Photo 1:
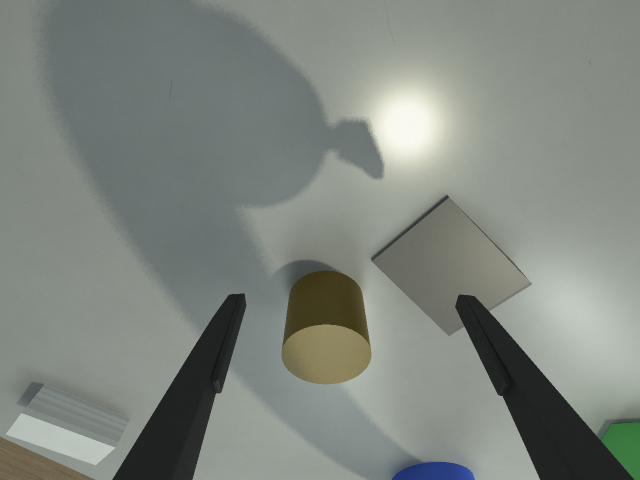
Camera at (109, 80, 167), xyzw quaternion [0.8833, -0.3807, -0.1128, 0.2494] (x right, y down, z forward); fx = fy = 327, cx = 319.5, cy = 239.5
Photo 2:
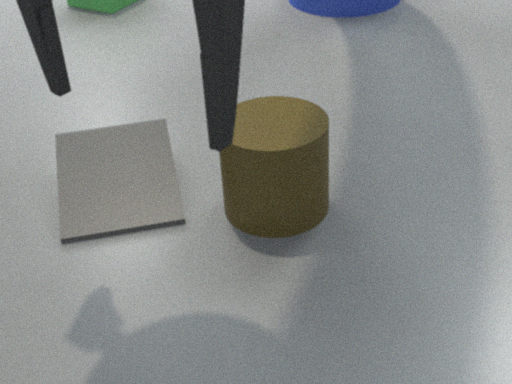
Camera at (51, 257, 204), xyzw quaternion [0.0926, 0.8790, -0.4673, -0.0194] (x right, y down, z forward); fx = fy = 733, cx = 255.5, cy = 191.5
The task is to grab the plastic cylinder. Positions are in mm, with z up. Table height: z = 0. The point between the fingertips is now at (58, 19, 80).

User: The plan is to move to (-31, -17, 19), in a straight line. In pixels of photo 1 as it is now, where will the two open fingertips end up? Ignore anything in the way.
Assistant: (227, 338) and (340, 339)

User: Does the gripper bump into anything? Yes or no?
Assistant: Yes
